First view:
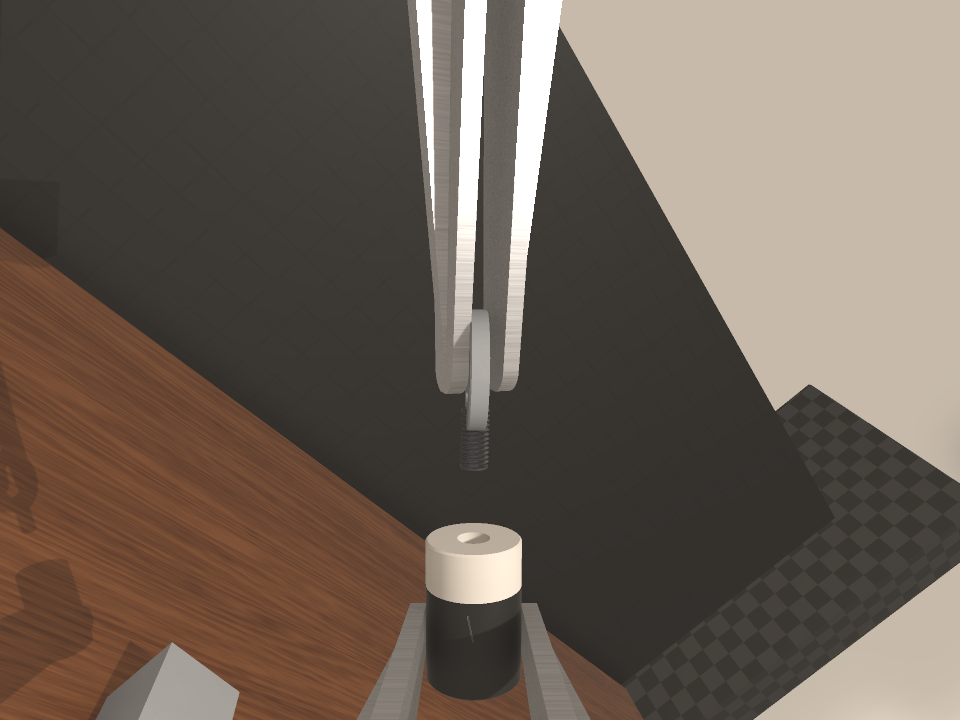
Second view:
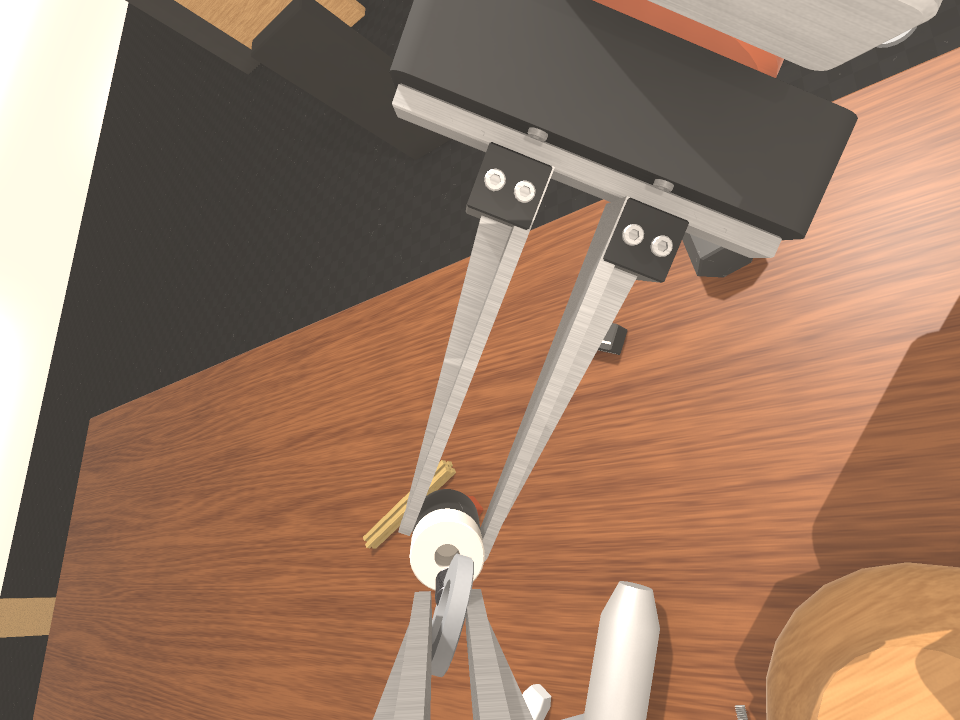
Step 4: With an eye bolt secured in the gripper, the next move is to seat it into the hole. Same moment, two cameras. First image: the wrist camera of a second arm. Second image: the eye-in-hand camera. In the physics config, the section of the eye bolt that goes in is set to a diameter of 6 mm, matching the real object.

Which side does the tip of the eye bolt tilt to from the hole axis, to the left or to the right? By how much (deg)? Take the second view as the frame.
0.1° left
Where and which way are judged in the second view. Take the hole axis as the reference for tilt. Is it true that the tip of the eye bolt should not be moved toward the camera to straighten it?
No
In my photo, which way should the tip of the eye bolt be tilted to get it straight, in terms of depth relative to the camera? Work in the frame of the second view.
Toward the camera
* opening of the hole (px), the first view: [473, 537]
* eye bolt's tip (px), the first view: [473, 467]
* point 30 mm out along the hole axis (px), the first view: [473, 393]
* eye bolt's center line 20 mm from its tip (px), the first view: [476, 370]
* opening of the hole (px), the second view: [447, 556]
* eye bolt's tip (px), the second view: [447, 579]
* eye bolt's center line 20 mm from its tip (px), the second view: [448, 613]
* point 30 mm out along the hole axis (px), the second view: [448, 610]
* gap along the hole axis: 14.9 mm
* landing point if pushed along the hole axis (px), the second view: [447, 555]
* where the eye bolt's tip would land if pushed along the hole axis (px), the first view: [473, 538]
